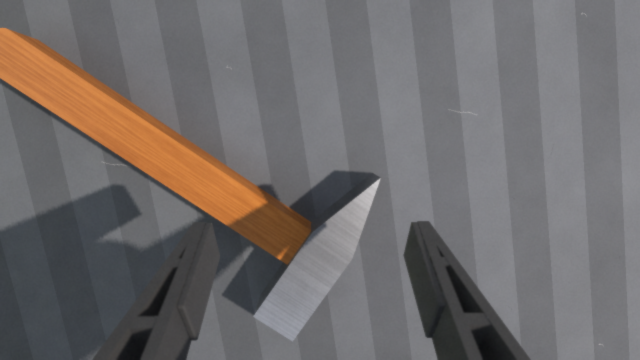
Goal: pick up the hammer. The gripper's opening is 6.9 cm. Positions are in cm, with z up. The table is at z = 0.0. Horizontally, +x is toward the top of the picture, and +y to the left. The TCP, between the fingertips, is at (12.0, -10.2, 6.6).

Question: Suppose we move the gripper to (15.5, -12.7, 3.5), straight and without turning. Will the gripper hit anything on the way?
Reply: No

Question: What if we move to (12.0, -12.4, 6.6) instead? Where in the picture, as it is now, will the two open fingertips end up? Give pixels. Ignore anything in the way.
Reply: (277, 239) and (465, 238)

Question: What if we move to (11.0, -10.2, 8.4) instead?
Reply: (202, 287) and (420, 285)
